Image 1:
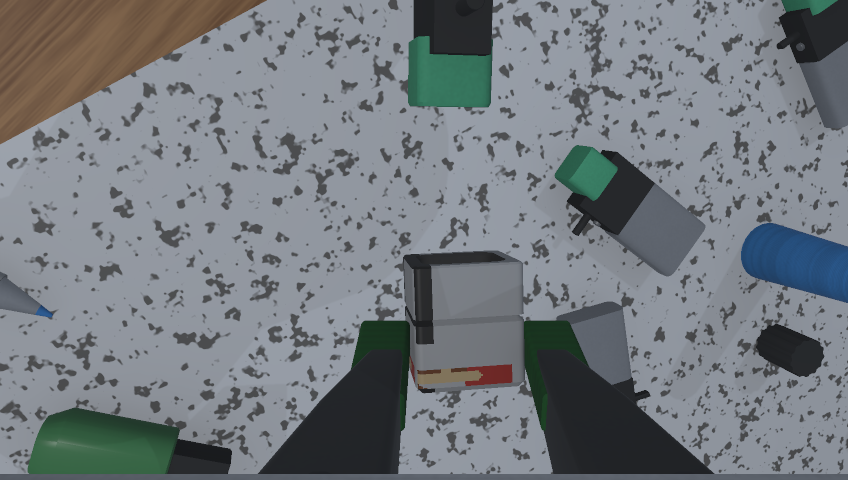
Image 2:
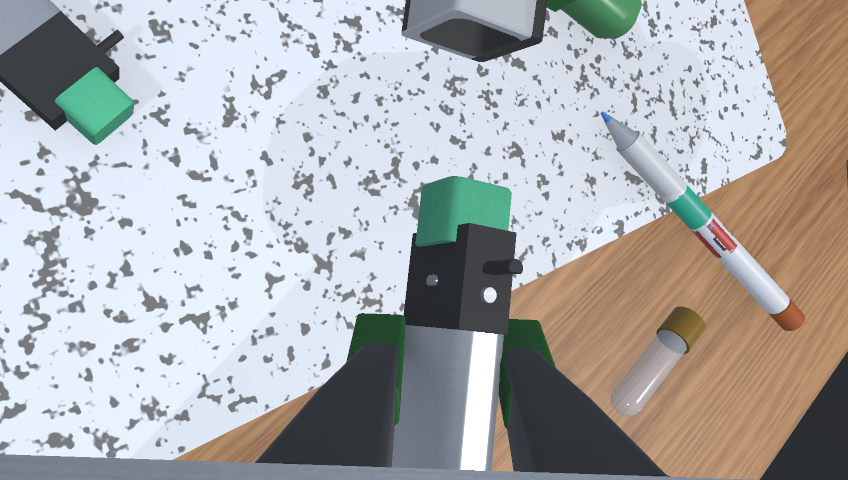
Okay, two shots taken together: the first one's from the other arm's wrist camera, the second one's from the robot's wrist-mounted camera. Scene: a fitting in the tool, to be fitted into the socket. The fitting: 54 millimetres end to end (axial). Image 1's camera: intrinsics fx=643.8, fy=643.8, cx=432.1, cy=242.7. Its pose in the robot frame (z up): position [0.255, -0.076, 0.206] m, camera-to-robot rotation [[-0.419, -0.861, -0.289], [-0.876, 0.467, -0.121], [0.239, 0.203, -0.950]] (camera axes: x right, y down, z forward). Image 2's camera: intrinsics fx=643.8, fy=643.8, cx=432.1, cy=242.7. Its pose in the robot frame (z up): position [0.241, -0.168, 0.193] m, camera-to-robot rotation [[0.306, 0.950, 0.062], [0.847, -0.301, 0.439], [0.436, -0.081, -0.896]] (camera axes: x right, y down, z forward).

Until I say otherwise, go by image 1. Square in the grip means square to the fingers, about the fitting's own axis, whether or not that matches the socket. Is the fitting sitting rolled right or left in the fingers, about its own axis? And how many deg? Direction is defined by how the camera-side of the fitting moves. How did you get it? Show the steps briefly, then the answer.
Across its tip, its midline runs from (413, 106) to (481, 107)
Square in the fingers, that would run from (420, 106) to (473, 107)
So it's rolled about 27° left
=> Left, 27°
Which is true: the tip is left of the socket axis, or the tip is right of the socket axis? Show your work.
Tip at (448, 106), socket at (459, 257)
Gap along the axis ≈ 29.3 mm
Pushed straight in, it lands at (452, 260)
Its miss has a component of 6.8 px left
Scale that way ≈ 5.08 px/mm
Offset = 6.8 / 5.08 = 1.3 mm
=> Left
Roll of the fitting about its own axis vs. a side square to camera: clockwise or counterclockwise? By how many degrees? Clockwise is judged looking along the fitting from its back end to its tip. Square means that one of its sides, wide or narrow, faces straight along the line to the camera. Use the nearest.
Counterclockwise, 12°
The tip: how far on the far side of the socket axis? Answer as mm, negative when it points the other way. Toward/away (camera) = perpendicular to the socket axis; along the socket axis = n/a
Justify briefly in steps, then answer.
Image 1: tip at (448, 106), socket at (459, 257)
Image 2: tip at (466, 187), socket at (469, 38)
Let g be the gap along the axis, d the offset away from image 1's camera, and s the offset to the right in image 1
s ≈ -1.3 mm
In image 1 it looks 28.7 mm out along the axis: 0.99 g + 0.12 d = 28.7
In image 2 it looks 3.2 mm across the axis (right is positive): -0.66 d - 0.75 s = 3.2
Solving: g = 29.4 mm, d = -3.4 mm
=> -3.4
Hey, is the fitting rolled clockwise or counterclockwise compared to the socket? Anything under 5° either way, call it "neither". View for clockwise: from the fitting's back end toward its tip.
neither
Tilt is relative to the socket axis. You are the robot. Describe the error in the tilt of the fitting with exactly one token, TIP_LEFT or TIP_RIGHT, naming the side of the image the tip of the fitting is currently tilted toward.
TIP_LEFT
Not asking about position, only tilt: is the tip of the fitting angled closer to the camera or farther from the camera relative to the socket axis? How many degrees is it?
Farther, 6°
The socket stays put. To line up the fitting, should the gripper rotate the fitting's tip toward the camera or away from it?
Rotate the tip 6° toward the camera.
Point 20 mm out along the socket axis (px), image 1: (456, 156)
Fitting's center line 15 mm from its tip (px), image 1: (449, 23)
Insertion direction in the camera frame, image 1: [0.03, 0.99, 0.10]
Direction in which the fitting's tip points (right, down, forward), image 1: [-0.02, 0.98, 0.20]
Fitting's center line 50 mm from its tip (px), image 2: (439, 454)
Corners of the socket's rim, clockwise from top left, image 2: (417, 36), (459, 17), (524, 41), (478, 57)
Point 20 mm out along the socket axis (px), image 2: (456, 139)
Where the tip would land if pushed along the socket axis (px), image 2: (486, 38)
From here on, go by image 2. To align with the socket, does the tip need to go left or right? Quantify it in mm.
Left, 3.2 mm
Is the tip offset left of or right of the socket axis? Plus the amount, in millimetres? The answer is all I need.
Right, 3.2 mm
